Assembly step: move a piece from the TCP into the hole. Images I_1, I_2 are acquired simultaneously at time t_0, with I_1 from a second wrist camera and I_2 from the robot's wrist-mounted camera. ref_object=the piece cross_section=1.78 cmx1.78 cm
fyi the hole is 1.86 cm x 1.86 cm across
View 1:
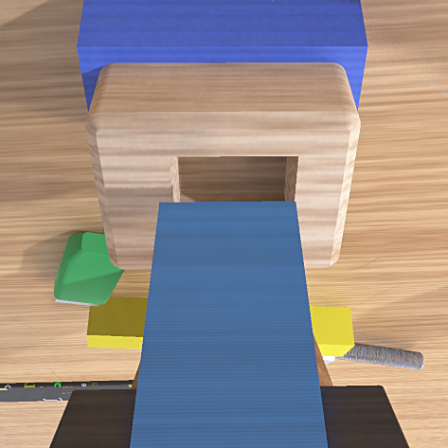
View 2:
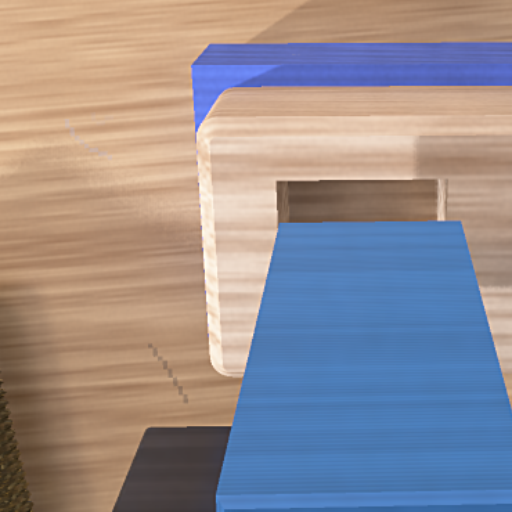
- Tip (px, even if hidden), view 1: (228, 246)
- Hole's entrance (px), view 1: (233, 204)
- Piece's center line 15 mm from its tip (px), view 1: (228, 334)
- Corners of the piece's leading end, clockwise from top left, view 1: (163, 202), (291, 201), (284, 285), (172, 286)
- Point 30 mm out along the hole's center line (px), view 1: (237, 377)
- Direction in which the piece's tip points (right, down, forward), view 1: [-0.02, -0.65, 0.76]
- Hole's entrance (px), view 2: (362, 258)
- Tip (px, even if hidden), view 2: (371, 301)
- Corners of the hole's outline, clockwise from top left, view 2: (275, 180), (447, 179), (444, 332), (281, 334)
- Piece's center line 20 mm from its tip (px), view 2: (373, 416)
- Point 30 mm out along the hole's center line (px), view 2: (360, 415)
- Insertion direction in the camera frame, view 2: [-0.02, -0.29, 0.96]
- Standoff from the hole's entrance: 9.4 mm
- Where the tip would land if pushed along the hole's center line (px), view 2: (370, 262)
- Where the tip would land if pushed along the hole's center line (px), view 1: (227, 202)
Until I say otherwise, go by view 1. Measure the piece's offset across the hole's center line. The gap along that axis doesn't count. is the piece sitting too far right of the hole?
no
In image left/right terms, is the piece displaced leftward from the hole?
Yes
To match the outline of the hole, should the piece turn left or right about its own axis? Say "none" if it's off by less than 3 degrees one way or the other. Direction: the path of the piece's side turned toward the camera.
none
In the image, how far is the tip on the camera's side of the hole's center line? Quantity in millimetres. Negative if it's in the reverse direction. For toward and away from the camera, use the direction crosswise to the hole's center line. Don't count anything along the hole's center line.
0.5
